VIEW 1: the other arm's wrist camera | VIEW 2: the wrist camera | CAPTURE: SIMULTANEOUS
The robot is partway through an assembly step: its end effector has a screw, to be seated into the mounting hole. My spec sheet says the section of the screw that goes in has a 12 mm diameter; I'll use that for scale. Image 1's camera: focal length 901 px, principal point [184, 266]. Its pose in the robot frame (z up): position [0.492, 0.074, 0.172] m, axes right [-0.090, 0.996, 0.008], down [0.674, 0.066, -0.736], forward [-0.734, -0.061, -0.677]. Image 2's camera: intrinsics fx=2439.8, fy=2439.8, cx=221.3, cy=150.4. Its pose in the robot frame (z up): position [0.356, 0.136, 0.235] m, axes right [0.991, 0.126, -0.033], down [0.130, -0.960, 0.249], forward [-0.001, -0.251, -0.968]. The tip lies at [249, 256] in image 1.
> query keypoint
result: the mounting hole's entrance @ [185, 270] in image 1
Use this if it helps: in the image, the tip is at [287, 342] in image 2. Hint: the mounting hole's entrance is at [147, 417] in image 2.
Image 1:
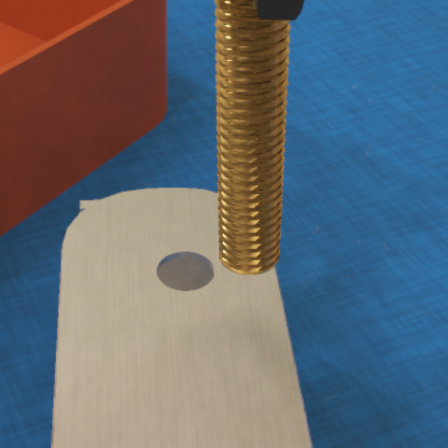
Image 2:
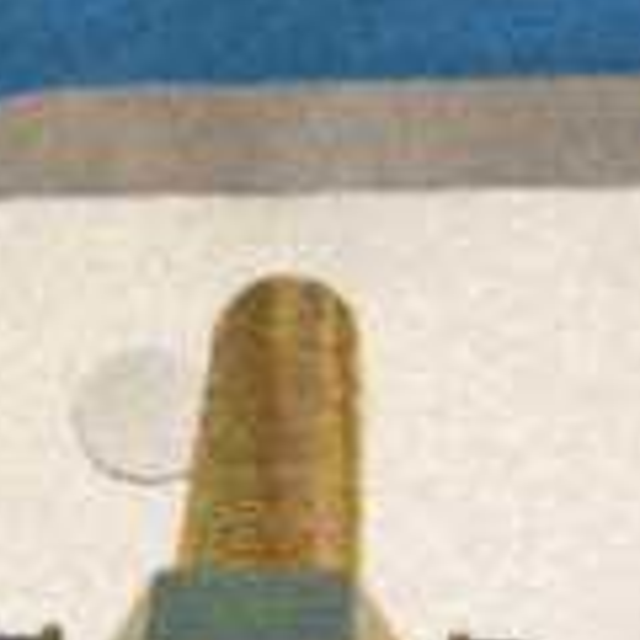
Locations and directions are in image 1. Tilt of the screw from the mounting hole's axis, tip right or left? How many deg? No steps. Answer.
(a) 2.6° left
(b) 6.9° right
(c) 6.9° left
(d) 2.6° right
d
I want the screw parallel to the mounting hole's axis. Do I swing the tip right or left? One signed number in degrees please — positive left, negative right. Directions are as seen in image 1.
2.6
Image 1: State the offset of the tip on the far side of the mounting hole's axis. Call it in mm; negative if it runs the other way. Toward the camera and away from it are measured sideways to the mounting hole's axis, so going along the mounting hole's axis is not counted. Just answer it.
-10.7
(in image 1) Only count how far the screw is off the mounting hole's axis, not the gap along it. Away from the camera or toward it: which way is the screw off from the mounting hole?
toward
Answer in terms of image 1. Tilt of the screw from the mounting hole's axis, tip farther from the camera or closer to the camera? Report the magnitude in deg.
1.0° closer
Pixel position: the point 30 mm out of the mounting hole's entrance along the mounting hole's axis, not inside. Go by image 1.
[186, 155]
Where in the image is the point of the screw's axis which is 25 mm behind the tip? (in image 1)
[250, 147]
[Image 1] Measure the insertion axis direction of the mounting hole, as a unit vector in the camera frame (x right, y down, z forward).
[-0.01, 0.74, 0.68]
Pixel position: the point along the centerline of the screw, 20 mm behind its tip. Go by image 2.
[279, 447]
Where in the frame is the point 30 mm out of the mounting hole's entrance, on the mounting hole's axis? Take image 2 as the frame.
[121, 563]
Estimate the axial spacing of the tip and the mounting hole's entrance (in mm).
14.4
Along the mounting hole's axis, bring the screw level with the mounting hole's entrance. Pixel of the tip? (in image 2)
[288, 286]
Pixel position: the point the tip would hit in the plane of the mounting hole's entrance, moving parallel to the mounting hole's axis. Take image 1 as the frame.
[245, 309]
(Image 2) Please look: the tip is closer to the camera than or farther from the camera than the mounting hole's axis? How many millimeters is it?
12.8 mm closer
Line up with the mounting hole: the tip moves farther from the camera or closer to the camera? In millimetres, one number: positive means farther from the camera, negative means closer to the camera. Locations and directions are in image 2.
12.8
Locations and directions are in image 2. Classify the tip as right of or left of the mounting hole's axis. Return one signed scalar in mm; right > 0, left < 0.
10.6
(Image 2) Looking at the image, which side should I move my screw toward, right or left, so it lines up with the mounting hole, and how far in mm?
Left, 10.6 mm
